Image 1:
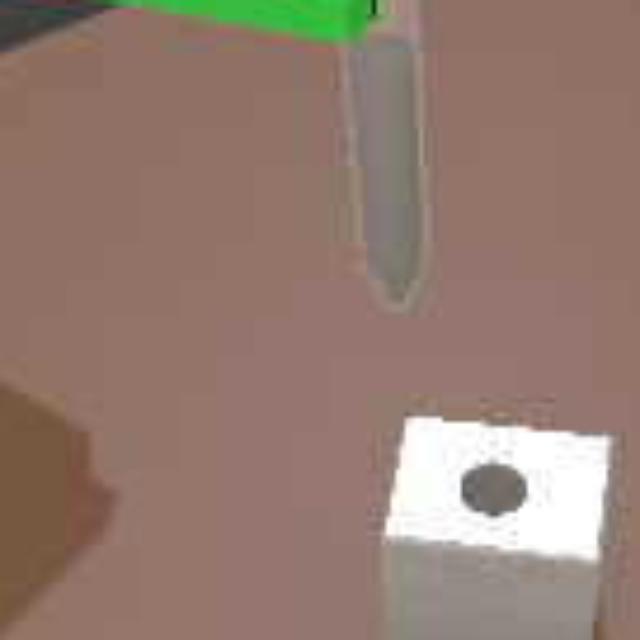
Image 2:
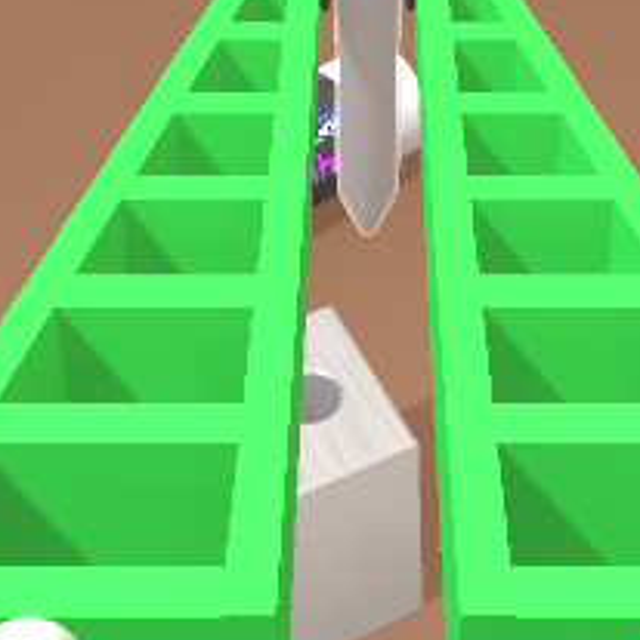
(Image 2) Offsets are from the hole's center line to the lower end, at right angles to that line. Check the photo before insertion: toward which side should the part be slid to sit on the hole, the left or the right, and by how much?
The left, 9.4 mm
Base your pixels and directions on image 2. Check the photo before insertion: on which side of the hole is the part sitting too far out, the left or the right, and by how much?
The right, 9.4 mm
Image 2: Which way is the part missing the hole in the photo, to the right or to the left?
It's missing it to the right.
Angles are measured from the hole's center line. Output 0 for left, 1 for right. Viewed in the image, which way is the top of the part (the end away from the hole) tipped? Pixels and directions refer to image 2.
1
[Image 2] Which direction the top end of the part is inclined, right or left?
It is inclined to the right.
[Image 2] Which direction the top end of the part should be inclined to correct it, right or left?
It should be inclined to the left.
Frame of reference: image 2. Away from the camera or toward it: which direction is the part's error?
Toward the camera.
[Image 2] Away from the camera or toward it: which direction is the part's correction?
Away from the camera.
